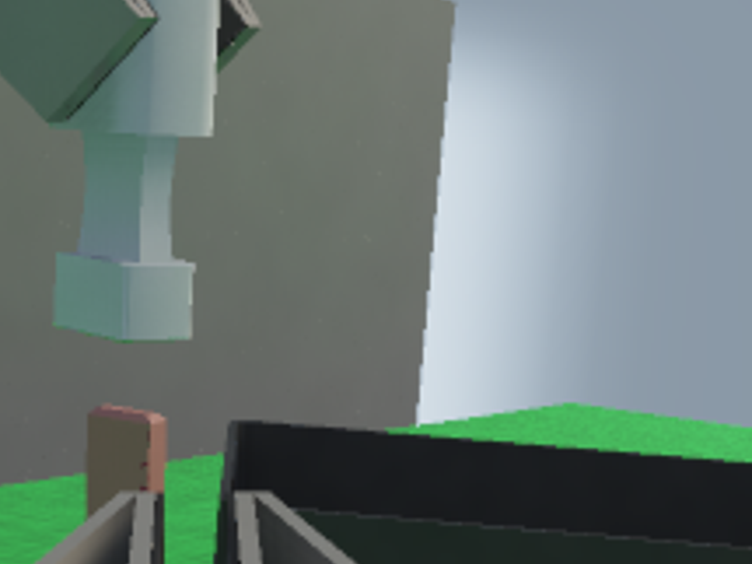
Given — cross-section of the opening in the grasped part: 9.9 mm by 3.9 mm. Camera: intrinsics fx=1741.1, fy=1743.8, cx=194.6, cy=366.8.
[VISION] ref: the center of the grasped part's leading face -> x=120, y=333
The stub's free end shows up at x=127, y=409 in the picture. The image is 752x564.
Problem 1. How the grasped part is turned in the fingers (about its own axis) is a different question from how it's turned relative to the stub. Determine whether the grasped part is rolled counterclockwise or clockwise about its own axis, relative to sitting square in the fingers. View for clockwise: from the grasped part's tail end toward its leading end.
clockwise
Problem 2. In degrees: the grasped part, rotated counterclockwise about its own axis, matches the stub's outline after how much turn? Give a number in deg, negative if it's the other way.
20.5
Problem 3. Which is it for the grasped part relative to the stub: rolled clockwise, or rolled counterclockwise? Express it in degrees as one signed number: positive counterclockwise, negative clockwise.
-20.5
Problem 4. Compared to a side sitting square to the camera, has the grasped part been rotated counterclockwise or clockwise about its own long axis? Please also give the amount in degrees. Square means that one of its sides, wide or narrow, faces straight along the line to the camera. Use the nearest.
34.1 deg counterclockwise
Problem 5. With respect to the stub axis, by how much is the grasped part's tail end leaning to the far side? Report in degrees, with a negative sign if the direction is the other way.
1.3
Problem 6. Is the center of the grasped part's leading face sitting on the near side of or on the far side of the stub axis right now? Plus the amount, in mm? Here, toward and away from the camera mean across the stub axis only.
Unclear from this view: probably between 4 mm to the near side and 6 mm to the far side. I'd look again from closer, or from another side.
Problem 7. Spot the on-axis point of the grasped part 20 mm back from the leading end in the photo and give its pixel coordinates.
x=128, y=169
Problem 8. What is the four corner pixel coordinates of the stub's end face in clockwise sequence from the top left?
x=97, y=406, x=106, y=404, x=156, y=412, x=148, y=414
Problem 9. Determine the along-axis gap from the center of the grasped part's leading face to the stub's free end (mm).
10
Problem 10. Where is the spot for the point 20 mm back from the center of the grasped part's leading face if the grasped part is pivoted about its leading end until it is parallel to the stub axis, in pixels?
x=125, y=169
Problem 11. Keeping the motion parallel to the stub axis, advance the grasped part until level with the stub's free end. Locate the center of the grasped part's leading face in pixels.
x=118, y=411
